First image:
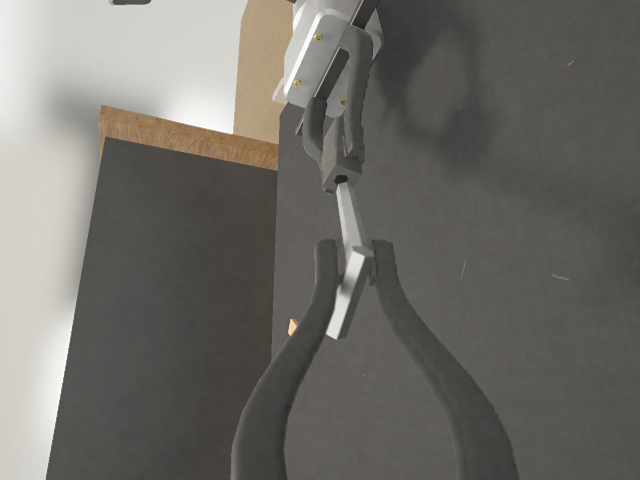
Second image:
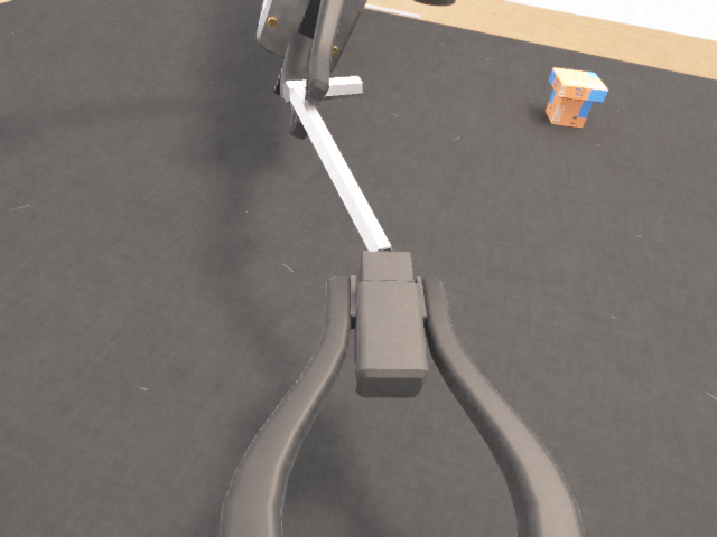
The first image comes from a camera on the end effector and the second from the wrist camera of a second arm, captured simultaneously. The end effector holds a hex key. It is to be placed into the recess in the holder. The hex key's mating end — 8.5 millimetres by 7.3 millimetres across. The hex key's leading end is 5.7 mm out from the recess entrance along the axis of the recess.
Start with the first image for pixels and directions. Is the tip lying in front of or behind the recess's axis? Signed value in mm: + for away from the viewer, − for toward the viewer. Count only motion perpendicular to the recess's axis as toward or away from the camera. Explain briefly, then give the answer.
The first image: tip at [344, 189], recess at [342, 180]
The second image: tip at [382, 254], recess at [383, 265]
Let g be the gap along the axis, d the offset away from the first image's camera, and s the offset to the right in the first image
s ≈ 1.4 mm
In the first image it looks 4.3 mm out along the axis: 0.65 g + 0.76 d = 4.3
In the second image it looks 3.7 mm out along the axis: 0.81 g - 0.32 d - 0.49 s = 3.7
Solving: g = 5.7 mm, d = 0.8 mm
So: 0.8

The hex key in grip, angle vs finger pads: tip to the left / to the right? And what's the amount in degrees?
1 degree right

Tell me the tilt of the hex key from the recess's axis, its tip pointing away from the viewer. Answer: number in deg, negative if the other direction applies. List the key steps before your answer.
If it were straight, the hex key would be seen about 41° from end-on
It's seen about 17° from end-on
Its back end leans 41 - 17 = 24° toward the viewer, so its tip points away from the viewer
So: 24

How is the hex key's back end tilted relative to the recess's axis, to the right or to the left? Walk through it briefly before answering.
Tip at [344, 189]
50 mm back along its center line: [351, 226]
If it were straight, that would be at [342, 267]
The difference has a component of 8.0 px to the right
At about 2.42 px/mm, that's 8.0 / 2.42 = 3.3 mm
Its back end leans asin(3.3 / 50) = 4° that way, so its tip points to the left
So: Right

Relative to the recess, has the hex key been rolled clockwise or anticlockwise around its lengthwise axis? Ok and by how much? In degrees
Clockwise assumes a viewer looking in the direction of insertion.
10 degrees anticlockwise

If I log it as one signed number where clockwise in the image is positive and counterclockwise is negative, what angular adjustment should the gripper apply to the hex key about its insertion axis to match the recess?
10°
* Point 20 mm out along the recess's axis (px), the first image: [341, 208]
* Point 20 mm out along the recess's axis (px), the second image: [381, 219]
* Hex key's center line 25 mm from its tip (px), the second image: [353, 198]
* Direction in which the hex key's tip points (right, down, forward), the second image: [0.41, 0.82, -0.40]
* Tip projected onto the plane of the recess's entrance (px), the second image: [383, 268]
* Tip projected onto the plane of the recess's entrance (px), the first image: [344, 182]
